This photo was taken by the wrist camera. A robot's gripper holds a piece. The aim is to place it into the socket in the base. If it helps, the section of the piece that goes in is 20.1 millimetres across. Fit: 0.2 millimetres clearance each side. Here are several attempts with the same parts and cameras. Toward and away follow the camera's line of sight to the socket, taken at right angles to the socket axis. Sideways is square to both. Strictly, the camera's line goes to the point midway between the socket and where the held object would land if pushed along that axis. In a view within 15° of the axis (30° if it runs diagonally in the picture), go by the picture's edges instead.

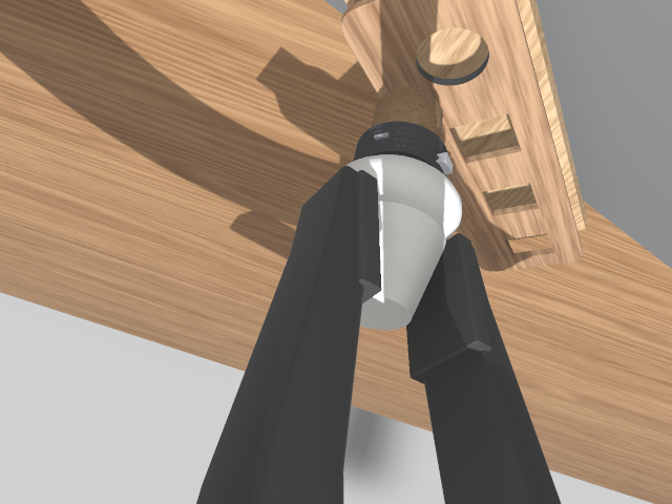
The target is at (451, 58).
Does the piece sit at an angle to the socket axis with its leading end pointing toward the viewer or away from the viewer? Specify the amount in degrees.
Away, 3.7°
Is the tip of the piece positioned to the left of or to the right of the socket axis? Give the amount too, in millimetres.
Left, 11.7 mm
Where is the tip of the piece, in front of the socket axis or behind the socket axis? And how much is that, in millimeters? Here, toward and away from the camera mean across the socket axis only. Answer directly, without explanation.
Behind, 11.7 mm
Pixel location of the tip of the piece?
(408, 112)

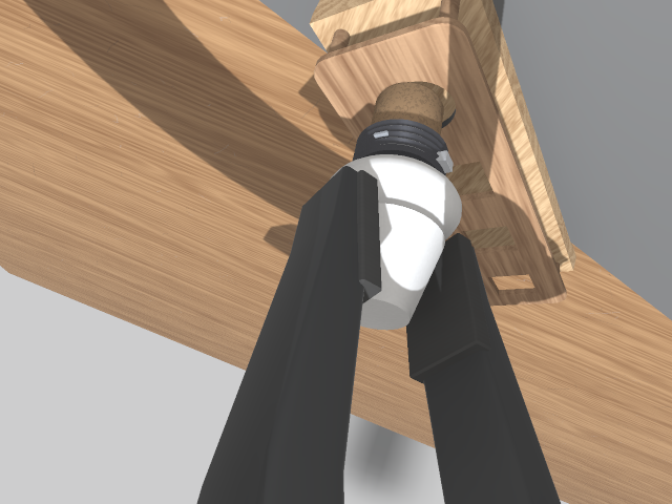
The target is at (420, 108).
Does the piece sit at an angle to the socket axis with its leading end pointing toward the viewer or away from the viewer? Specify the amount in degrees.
0.0°
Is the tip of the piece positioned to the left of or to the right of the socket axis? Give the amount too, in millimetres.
Left, 3.2 mm
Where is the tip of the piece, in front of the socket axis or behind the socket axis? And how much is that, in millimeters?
0.0 mm
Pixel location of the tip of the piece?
(409, 107)

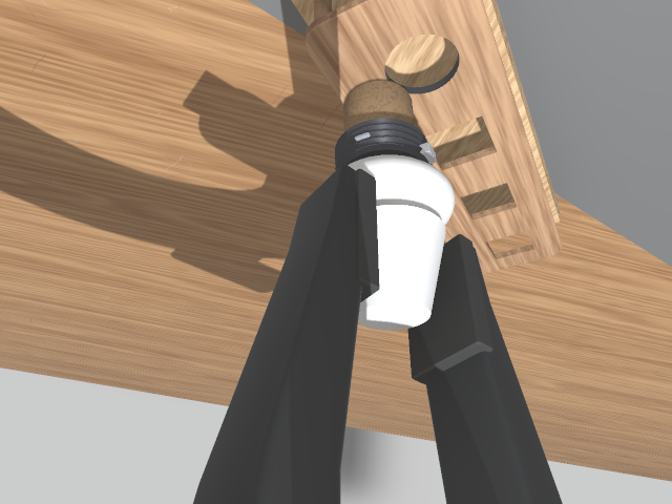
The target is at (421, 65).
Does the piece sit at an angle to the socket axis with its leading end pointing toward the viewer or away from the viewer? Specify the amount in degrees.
Toward, 1.1°
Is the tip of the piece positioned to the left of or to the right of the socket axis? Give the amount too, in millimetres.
Left, 13.8 mm
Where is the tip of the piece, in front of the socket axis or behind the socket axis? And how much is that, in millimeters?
Behind, 10.6 mm
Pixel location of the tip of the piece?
(377, 104)

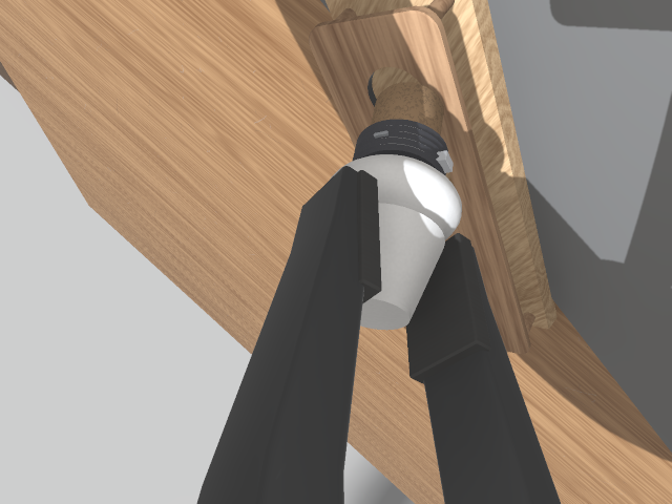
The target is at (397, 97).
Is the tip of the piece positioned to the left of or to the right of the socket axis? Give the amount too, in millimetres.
Right, 4.7 mm
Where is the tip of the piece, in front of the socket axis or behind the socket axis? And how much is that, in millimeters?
In front, 3.8 mm
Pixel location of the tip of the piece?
(409, 107)
